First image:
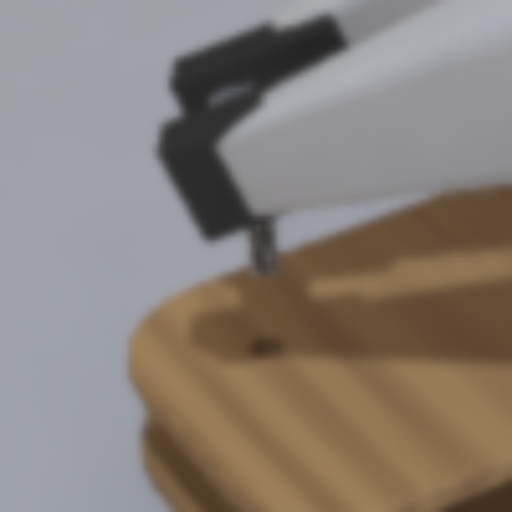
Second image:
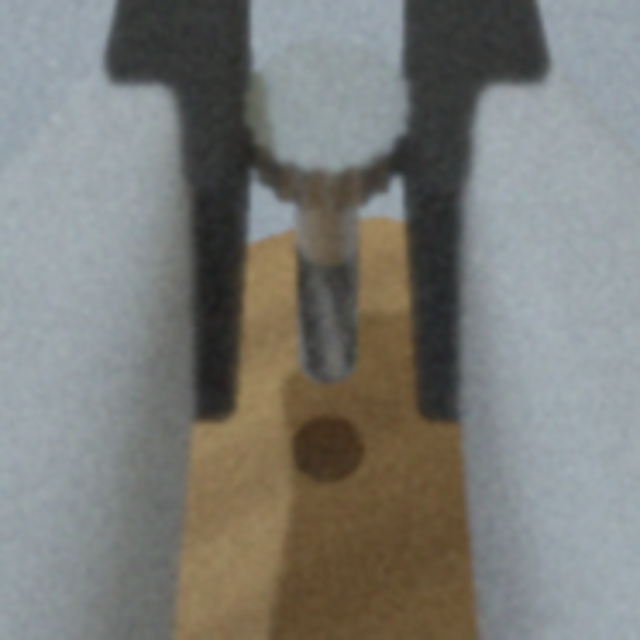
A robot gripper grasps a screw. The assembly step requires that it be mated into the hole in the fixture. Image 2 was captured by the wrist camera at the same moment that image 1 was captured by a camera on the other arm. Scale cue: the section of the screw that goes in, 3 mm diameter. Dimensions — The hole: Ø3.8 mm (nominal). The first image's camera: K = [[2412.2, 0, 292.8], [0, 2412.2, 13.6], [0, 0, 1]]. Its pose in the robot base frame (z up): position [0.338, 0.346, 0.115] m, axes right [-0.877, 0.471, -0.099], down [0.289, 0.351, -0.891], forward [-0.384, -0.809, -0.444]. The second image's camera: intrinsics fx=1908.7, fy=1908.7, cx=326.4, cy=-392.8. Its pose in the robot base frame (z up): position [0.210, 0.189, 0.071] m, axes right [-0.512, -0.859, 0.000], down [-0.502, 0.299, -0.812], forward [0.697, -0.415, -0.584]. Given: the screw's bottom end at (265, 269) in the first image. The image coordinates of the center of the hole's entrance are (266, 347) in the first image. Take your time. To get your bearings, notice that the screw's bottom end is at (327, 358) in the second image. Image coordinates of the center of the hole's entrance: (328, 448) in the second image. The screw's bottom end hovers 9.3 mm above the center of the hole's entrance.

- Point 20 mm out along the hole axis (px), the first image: (245, 175)
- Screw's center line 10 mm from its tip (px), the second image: (327, 229)
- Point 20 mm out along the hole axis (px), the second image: (328, 203)
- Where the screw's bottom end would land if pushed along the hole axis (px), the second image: (327, 463)
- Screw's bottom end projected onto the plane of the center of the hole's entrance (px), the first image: (275, 347)
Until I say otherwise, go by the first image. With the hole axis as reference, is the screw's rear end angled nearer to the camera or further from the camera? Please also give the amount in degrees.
0°
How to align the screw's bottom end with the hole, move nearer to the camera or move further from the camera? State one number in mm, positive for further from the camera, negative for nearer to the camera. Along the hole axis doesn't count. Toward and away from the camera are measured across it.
0.1
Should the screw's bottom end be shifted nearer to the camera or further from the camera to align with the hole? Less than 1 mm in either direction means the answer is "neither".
neither
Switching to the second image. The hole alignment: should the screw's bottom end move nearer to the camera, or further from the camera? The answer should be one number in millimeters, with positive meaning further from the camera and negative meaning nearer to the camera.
0.9
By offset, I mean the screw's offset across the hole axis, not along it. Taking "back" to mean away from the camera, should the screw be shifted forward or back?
back
